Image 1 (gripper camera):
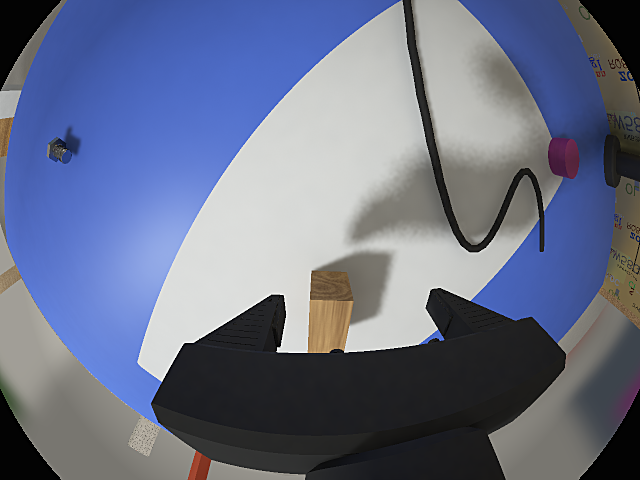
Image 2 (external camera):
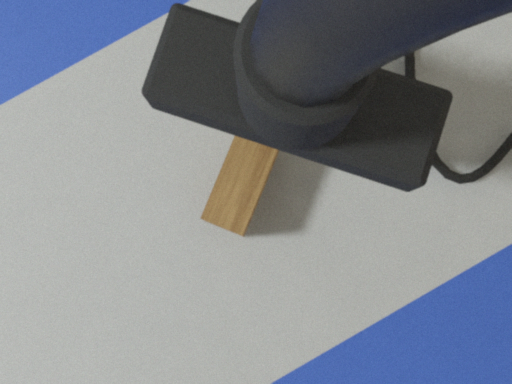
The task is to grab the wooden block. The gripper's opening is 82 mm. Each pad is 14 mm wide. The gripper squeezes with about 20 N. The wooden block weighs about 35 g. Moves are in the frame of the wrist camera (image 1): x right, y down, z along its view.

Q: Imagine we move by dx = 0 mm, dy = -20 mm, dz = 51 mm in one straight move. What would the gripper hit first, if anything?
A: The table

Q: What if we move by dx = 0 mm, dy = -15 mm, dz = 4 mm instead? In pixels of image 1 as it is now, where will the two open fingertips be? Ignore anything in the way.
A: [285, 276] and [426, 271]

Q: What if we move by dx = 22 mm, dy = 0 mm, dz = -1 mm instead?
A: [325, 306] and [457, 295]

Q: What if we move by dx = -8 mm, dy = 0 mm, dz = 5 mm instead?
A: [273, 301] and [412, 297]

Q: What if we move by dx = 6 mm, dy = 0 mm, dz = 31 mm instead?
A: [300, 292] and [415, 287]

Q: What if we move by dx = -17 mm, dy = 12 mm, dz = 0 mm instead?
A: [255, 323] and [399, 321]

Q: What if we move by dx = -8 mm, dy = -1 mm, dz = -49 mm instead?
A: [240, 340] and [465, 327]

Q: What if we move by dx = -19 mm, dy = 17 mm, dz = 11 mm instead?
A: [258, 324] and [390, 322]

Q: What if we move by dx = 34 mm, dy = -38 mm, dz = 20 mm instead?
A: [344, 235] and [456, 234]
